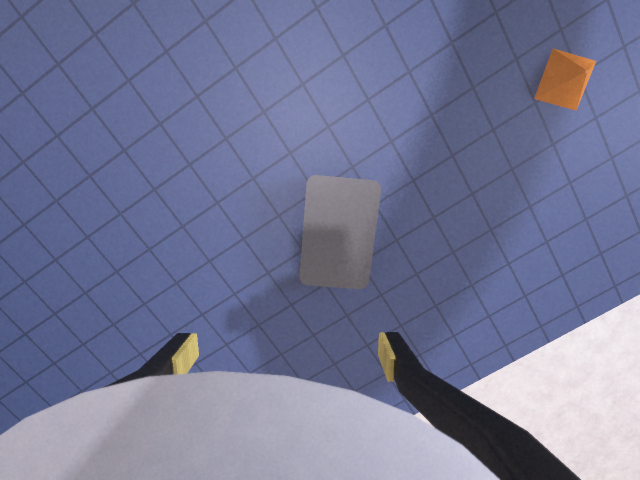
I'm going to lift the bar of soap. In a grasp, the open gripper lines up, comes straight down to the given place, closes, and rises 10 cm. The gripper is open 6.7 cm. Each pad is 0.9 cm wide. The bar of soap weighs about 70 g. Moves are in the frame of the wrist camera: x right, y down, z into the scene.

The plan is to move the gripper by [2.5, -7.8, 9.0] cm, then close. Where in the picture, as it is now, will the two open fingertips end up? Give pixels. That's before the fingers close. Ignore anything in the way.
[291, 184] and [386, 184]

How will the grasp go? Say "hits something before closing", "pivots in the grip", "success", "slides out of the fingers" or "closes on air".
success
